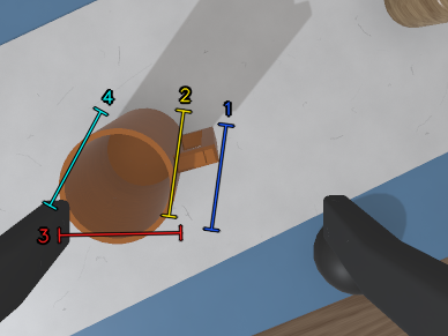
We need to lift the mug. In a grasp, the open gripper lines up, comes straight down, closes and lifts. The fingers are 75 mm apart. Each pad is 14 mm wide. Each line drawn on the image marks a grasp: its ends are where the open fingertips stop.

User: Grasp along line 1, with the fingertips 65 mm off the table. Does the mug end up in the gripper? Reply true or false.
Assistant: false
